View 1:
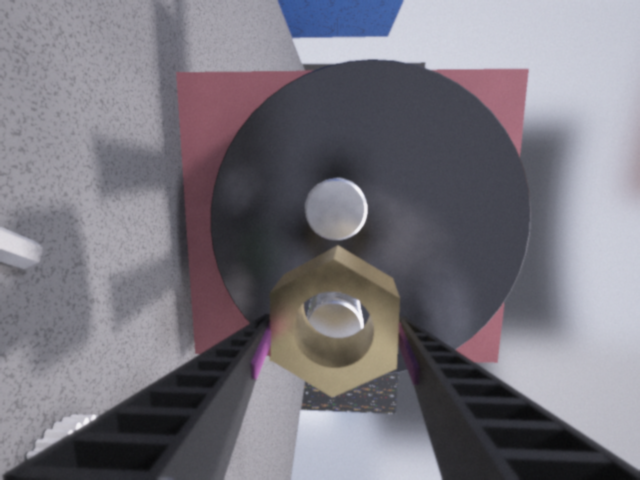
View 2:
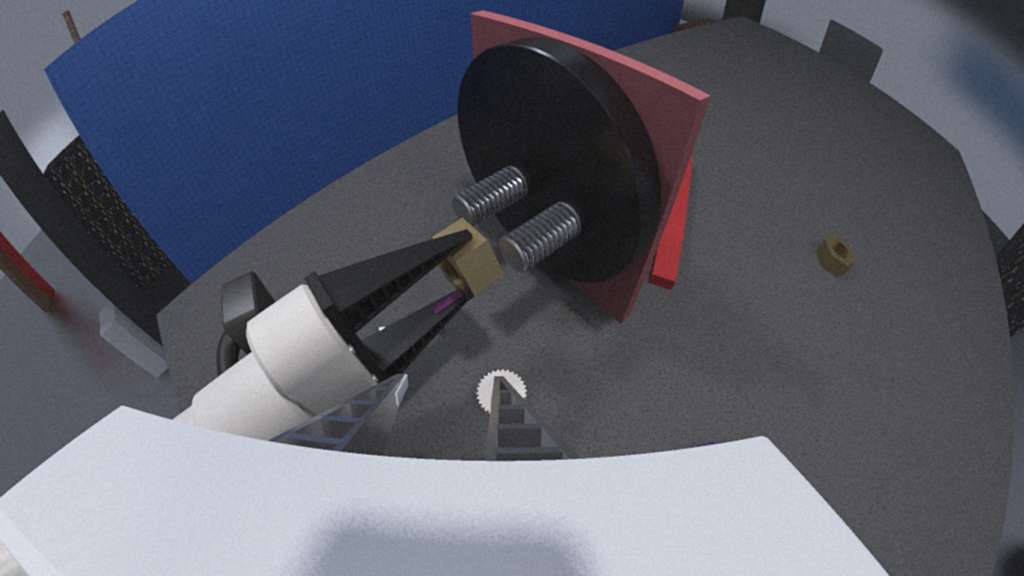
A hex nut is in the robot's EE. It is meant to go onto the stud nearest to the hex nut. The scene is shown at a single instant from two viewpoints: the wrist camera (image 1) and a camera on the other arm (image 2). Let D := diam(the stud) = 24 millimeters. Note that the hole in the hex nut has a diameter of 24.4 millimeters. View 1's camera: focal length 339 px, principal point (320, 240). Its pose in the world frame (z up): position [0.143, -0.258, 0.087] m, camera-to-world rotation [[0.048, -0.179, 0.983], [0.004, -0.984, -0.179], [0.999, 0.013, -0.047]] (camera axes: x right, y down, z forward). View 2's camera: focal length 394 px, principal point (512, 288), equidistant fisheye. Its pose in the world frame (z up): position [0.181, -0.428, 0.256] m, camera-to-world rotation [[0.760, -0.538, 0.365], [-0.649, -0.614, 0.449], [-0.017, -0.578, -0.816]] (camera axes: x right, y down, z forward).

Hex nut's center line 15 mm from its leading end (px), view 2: (458, 265)
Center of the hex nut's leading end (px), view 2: (479, 250)
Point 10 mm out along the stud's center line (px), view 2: (497, 265)
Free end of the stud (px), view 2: (511, 255)
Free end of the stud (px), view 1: (334, 329)
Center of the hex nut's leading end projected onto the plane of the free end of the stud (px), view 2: (495, 240)
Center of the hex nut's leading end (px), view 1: (337, 305)

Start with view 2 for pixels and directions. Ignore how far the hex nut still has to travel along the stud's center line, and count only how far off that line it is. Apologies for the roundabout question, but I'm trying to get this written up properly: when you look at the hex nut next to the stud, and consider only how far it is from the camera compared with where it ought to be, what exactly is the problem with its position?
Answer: It's too far from the camera

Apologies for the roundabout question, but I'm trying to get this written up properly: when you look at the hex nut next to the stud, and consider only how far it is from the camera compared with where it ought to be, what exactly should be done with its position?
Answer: Move it closer to the camera

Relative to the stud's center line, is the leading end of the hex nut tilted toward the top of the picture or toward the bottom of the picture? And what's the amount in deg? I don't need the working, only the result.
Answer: 1.9° up
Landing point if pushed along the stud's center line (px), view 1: (336, 295)
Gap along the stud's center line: 11.4 mm
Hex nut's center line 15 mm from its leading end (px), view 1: (334, 323)
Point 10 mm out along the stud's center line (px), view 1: (334, 340)
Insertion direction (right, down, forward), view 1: [0.05, -0.18, 0.98]
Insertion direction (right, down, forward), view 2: [0.76, -0.54, 0.36]

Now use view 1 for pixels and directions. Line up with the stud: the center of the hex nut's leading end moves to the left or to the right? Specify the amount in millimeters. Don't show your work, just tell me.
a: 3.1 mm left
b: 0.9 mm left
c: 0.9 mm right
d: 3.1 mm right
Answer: b
